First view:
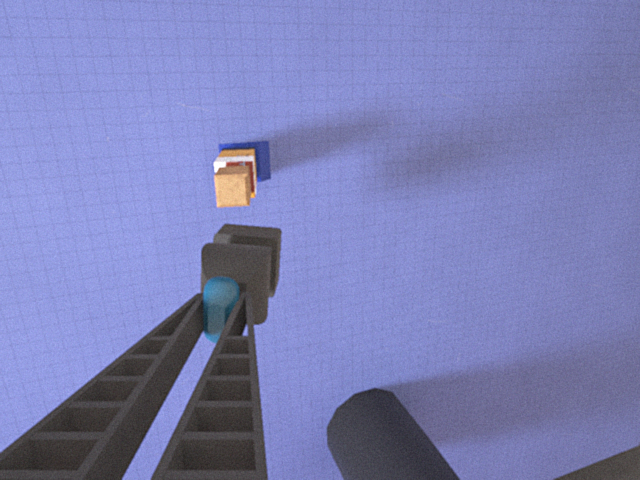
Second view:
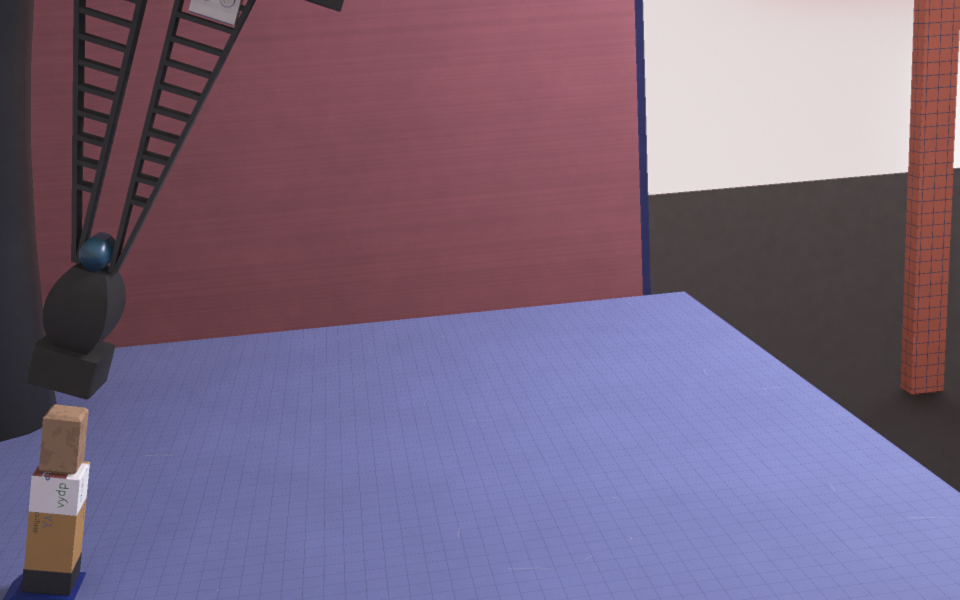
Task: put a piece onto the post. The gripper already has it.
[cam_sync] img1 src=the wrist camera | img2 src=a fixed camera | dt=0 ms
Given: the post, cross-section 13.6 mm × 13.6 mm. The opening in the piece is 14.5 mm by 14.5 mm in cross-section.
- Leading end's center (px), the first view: [251, 253]
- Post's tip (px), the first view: [232, 191]
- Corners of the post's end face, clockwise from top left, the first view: [217, 179], [244, 177], [246, 203], [219, 205]
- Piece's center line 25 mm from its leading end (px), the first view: [240, 274]
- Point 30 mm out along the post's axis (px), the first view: [226, 210]
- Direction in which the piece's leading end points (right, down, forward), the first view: [0.02, -0.29, 0.96]
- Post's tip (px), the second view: [66, 410]
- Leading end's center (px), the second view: [67, 381]
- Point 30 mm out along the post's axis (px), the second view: [73, 335]
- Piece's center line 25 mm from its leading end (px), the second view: [81, 324]
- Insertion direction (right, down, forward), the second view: [-0.17, 0.96, 0.22]
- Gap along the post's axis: 2 mm
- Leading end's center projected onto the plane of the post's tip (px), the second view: [66, 386]
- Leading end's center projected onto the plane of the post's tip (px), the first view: [251, 251]

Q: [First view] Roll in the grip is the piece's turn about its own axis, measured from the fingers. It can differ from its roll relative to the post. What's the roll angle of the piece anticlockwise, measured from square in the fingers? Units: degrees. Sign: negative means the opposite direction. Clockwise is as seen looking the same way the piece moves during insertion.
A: -6

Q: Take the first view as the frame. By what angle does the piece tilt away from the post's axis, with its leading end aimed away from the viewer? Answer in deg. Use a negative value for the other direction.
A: 0

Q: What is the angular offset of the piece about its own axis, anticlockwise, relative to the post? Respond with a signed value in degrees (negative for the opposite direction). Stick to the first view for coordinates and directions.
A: -6

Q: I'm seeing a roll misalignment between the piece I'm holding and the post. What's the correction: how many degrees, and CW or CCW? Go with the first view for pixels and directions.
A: 6° CCW

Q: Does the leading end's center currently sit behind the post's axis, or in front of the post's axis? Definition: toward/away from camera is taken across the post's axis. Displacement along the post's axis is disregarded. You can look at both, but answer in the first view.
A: Behind

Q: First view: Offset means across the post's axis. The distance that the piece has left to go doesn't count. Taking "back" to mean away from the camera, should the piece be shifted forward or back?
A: forward

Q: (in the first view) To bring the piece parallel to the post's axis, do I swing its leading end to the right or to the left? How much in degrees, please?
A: Left, 8°
